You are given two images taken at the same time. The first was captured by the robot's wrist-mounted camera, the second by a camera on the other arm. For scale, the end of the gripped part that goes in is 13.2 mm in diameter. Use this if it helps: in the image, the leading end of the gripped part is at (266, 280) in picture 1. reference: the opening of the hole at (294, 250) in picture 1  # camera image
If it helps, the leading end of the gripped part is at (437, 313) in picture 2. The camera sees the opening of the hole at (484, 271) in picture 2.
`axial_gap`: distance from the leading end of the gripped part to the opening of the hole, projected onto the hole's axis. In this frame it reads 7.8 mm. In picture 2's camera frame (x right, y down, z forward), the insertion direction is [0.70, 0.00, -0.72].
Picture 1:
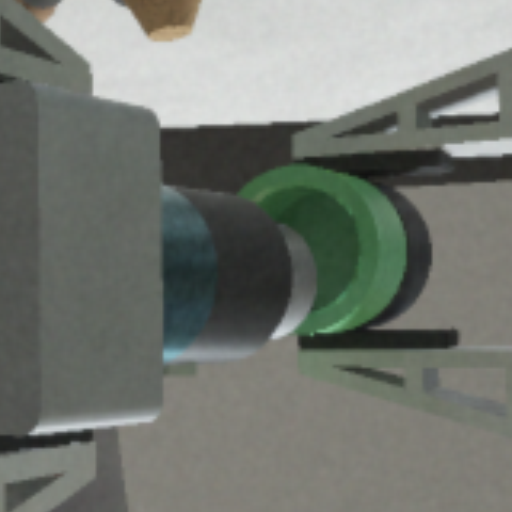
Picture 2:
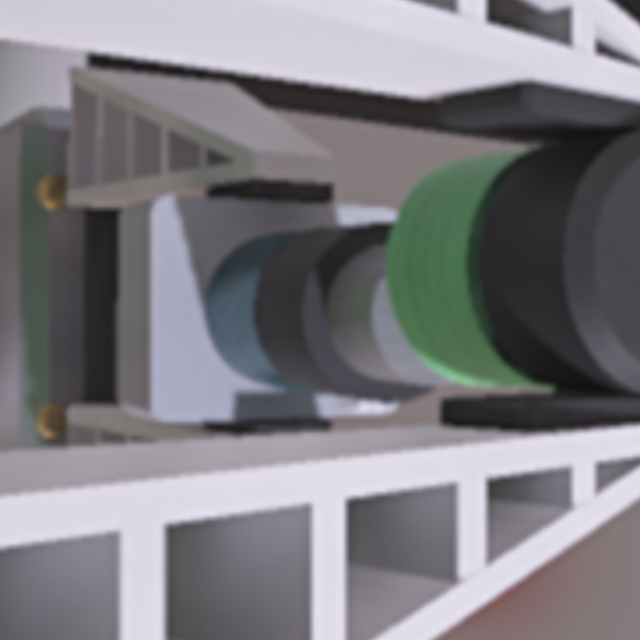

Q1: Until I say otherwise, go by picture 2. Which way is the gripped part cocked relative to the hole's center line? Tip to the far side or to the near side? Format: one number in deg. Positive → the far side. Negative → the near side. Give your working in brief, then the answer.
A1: Tip at (437, 313)
50 mm back along its center line: (255, 309)
If it were straight, that would be at (194, 316)
The difference has a component of 59.4 px to the far side
At about 7.91 px/mm, that's 59.4 / 7.91 = 7.5 mm
Its tail end leans asin(7.5 / 50) = 9° that way, so its tip points to the near side
Answer: -9
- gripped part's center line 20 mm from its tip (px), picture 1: (161, 275)
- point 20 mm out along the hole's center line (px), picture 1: (224, 244)
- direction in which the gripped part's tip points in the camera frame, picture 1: [0.66, 0.02, 0.75]
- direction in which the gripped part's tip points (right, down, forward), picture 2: [0.58, 0.02, -0.81]
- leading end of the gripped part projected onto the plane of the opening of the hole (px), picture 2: (488, 313)
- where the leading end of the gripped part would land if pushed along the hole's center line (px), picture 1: (291, 280)
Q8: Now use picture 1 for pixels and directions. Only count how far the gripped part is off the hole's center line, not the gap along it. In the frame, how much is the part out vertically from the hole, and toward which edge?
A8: 3.6 mm, toward the bottom edge
